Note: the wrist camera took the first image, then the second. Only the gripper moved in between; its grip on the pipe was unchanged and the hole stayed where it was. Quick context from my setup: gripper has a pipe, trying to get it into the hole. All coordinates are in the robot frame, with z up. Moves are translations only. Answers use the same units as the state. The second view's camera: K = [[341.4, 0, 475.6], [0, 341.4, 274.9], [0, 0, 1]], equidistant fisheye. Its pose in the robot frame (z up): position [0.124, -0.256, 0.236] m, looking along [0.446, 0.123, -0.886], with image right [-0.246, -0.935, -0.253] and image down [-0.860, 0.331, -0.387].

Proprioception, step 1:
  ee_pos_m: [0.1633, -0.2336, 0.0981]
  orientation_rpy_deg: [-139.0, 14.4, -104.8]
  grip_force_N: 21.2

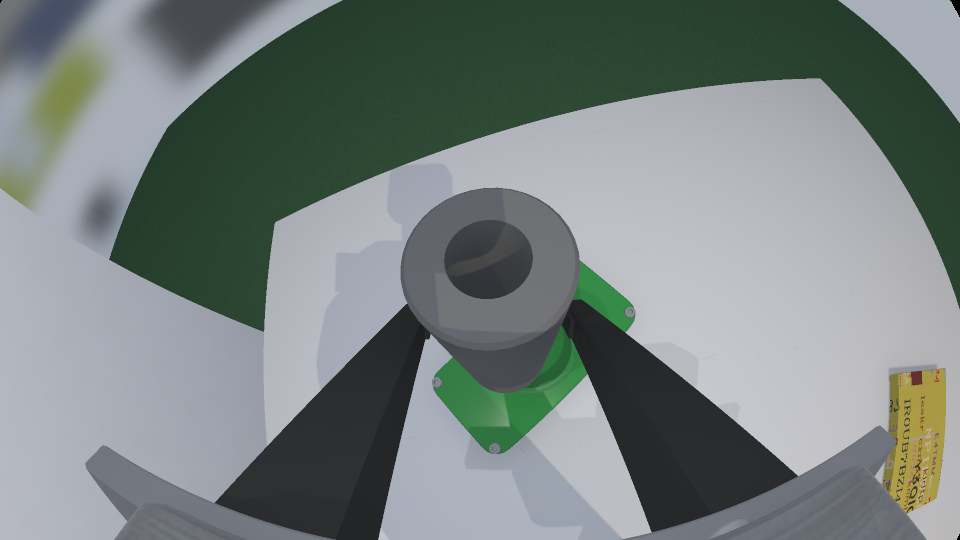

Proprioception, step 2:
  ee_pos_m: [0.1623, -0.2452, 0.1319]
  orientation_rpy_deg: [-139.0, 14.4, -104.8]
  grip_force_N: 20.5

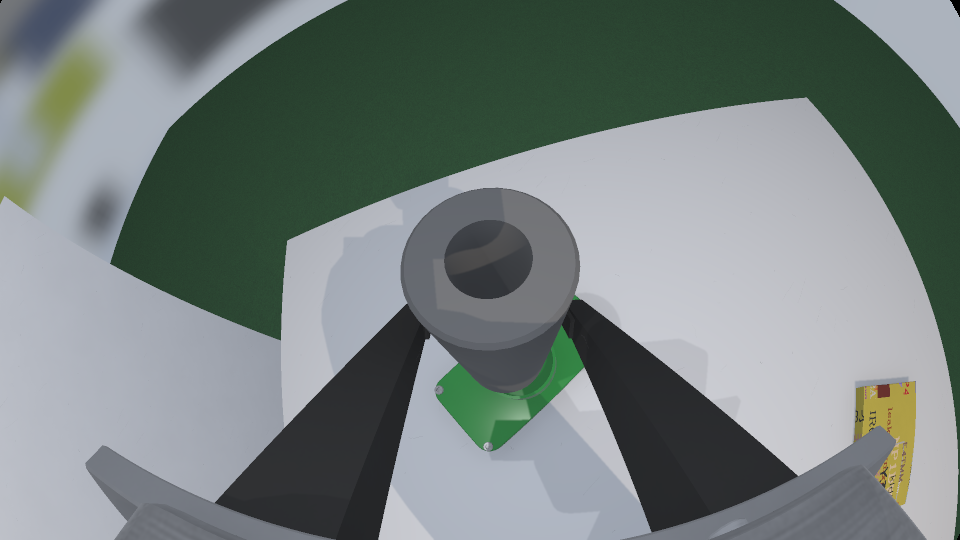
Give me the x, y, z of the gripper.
[0.1623, -0.2452, 0.1319]

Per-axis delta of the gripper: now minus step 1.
[-0.0010, -0.0116, 0.0338]

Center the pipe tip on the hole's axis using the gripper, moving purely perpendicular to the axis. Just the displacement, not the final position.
[0.0036, -0.0009, 0.0000]

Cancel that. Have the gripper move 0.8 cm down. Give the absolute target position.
[0.1623, -0.2452, 0.1239]
